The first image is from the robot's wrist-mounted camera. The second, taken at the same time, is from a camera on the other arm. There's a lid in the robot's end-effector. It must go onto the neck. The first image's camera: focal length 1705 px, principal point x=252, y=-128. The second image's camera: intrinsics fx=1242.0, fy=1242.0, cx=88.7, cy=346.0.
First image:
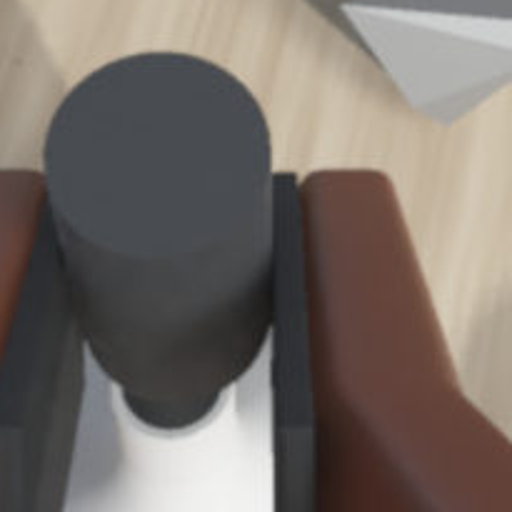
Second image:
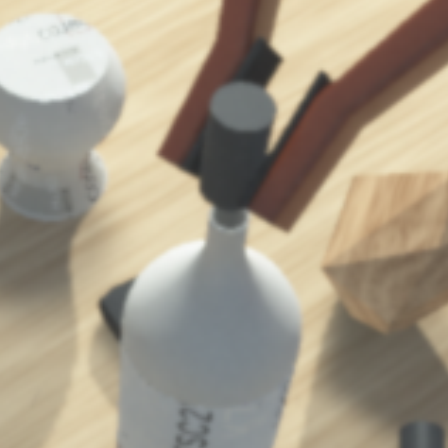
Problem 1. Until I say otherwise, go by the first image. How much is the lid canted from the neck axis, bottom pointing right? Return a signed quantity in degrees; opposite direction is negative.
1
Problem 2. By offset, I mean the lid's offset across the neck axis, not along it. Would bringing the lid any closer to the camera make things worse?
No
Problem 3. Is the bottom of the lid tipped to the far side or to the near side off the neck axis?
Far side
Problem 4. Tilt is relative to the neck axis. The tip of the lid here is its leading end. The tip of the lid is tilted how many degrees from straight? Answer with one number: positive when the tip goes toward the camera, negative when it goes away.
-2°
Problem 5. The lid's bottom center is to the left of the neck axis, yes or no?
No
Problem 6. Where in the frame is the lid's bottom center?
x=177, y=310
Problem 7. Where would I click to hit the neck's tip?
x=171, y=379
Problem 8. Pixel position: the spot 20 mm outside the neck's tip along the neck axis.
x=160, y=272
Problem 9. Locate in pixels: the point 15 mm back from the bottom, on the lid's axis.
x=167, y=227
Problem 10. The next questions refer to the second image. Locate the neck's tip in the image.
x=229, y=216
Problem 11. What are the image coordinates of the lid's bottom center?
x=228, y=188
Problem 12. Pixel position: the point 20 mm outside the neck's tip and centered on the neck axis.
x=238, y=160
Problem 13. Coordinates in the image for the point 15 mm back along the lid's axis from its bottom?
x=237, y=143
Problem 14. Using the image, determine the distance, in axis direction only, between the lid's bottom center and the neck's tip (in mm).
11 mm
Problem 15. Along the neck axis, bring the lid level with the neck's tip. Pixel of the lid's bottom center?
x=223, y=217
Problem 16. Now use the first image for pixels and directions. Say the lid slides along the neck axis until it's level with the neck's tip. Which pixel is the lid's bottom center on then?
x=181, y=364
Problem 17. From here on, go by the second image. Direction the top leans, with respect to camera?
Away from the camera.
